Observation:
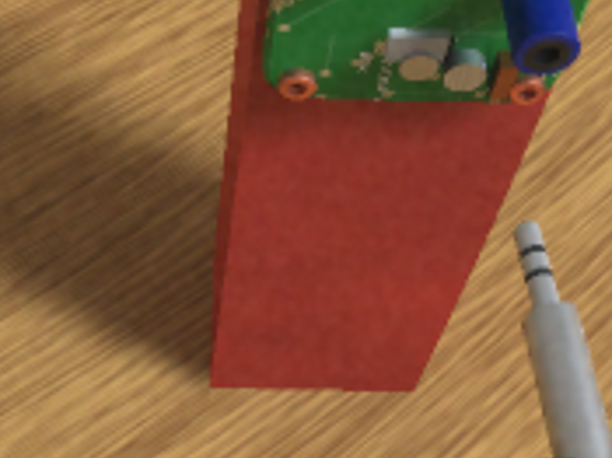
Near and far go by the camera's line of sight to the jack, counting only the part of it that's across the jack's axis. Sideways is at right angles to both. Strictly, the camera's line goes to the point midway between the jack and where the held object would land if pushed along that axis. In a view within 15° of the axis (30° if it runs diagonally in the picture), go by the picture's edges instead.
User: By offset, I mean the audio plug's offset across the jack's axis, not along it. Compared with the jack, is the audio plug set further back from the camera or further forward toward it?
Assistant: Further back
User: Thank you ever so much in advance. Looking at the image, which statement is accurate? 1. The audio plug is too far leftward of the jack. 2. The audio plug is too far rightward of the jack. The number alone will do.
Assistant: 1
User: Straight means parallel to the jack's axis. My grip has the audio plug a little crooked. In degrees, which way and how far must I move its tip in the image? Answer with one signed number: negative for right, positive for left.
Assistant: -6°
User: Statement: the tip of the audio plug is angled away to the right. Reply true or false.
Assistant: false
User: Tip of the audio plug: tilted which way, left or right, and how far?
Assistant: 6° to the left
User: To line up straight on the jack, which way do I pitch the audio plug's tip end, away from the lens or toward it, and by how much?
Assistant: Toward the lens, 4°
